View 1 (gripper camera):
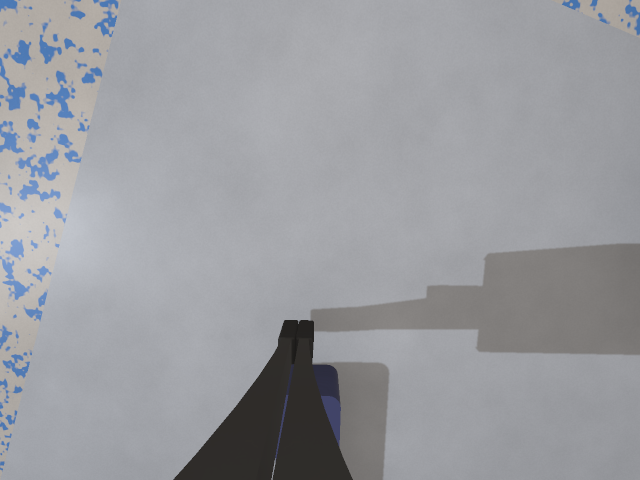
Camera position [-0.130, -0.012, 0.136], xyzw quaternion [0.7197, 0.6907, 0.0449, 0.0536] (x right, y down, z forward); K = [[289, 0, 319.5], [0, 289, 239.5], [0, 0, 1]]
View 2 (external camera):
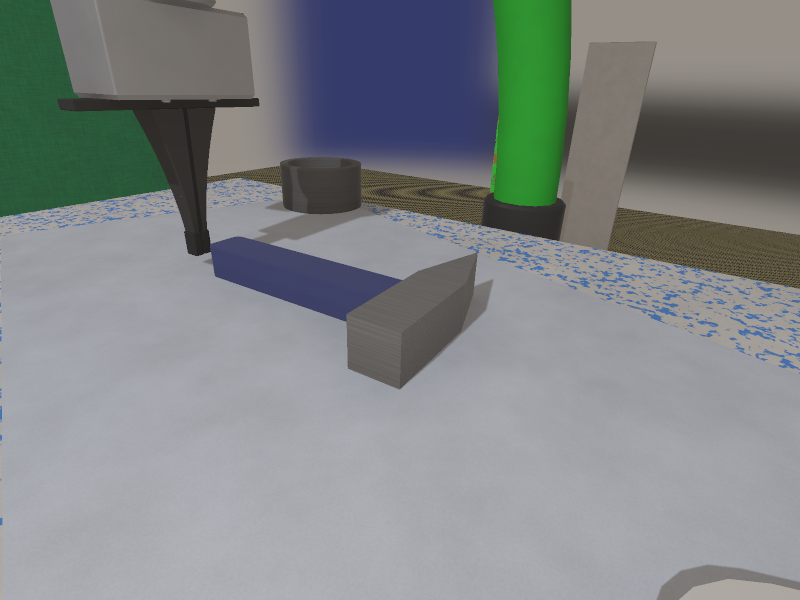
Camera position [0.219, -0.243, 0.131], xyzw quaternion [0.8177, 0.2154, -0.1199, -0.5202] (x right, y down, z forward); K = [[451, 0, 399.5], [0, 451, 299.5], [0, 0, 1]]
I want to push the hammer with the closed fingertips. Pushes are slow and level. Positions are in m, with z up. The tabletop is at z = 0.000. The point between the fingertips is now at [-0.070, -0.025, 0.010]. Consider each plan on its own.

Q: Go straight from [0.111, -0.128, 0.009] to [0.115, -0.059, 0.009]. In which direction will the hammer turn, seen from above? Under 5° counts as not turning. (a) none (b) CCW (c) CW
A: a

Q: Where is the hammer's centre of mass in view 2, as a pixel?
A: [412, 310]

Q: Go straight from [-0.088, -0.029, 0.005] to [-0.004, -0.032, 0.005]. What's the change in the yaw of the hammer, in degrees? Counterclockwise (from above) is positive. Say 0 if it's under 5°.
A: 0

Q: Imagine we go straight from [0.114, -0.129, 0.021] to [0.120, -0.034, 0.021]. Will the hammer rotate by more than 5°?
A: No.

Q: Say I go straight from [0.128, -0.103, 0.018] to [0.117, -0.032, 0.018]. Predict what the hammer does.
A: It slides along with almost no turn.

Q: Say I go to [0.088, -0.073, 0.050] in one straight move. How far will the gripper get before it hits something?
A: About 0.018 m
